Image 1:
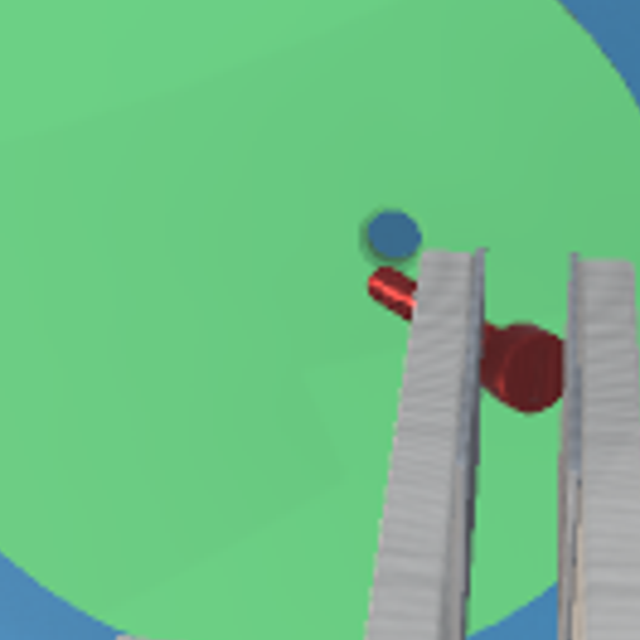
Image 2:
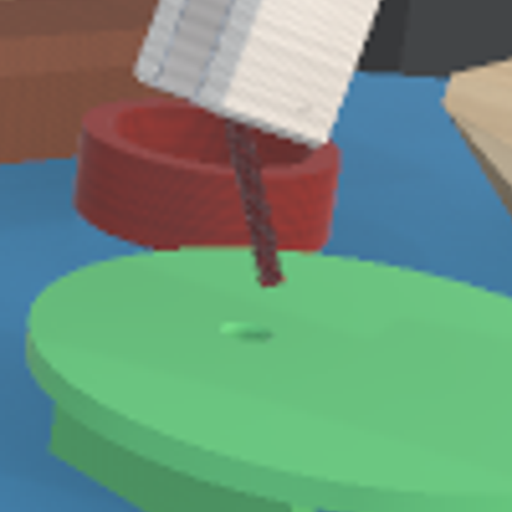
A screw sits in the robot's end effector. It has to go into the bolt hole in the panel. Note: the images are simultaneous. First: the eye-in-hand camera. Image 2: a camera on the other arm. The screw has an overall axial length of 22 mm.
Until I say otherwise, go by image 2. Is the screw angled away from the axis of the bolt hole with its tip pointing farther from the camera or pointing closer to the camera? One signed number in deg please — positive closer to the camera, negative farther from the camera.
24

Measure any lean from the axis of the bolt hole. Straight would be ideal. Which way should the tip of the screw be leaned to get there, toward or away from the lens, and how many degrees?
Away from the lens, 24°

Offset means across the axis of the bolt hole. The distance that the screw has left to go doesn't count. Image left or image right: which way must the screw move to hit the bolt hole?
Image left

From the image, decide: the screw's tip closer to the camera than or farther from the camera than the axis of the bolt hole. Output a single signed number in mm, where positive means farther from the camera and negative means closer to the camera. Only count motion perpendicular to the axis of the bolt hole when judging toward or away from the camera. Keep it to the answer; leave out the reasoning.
1.7

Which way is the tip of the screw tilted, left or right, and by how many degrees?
Right, 21 degrees

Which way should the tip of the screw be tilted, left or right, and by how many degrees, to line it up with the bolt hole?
Left, 21 degrees

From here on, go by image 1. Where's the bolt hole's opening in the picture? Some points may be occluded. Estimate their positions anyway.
(392, 238)

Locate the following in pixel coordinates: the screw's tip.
(383, 284)

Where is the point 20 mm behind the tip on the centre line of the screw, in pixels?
(519, 363)

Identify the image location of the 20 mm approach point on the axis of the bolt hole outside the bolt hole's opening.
(368, 302)

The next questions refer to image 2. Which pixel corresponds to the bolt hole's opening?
(246, 331)

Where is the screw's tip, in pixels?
(272, 285)

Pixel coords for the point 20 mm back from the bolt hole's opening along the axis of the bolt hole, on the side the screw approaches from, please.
(274, 144)

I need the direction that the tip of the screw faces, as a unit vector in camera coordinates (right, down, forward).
[0.19, 0.98, -0.07]

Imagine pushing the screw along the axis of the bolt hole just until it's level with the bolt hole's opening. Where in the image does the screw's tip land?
(265, 329)

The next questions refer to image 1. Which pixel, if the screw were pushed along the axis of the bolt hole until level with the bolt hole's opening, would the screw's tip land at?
(389, 269)
